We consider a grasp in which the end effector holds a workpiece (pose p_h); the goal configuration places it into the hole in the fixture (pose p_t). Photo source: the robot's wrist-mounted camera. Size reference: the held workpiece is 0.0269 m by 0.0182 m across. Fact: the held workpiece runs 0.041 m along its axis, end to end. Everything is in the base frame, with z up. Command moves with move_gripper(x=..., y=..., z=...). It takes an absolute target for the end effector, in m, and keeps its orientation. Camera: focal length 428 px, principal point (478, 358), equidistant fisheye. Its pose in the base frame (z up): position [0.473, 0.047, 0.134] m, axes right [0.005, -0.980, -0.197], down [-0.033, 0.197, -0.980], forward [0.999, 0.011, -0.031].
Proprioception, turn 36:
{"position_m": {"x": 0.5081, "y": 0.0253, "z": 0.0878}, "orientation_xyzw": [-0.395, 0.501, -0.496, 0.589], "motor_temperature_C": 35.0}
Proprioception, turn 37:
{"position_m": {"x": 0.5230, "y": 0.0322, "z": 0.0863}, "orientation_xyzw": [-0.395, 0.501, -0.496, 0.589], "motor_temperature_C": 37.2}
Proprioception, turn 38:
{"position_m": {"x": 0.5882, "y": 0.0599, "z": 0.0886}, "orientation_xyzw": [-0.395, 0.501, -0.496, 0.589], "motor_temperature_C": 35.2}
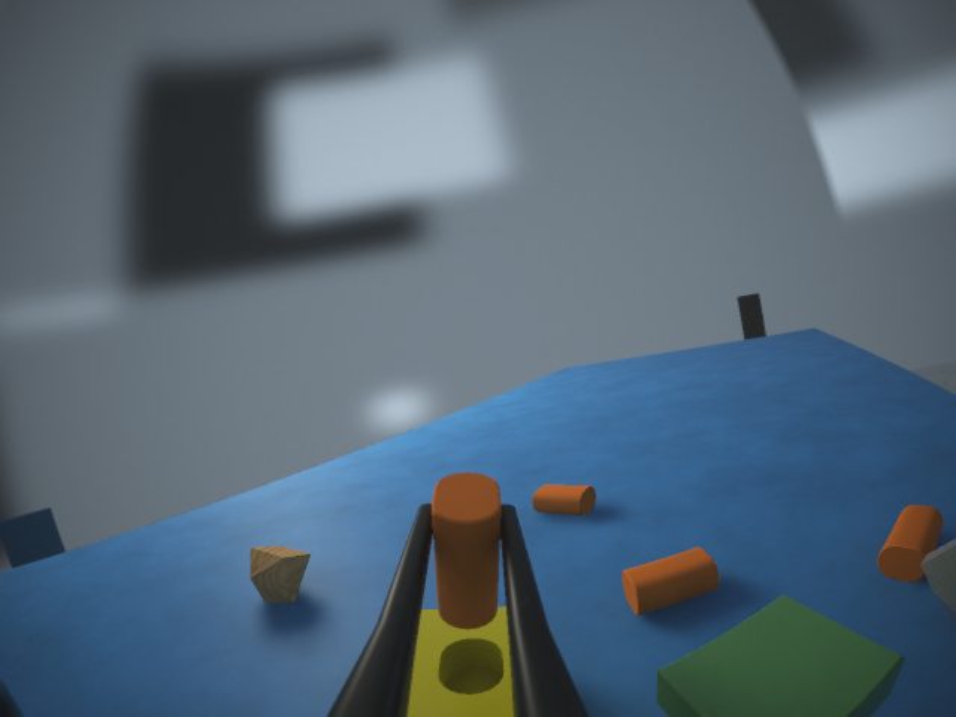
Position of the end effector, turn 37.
{"x": 0.5230, "y": 0.0322, "z": 0.0863}
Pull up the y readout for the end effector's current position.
0.0599 m
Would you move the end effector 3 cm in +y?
move_gripper(x=0.5882, y=0.0899, z=0.0886)
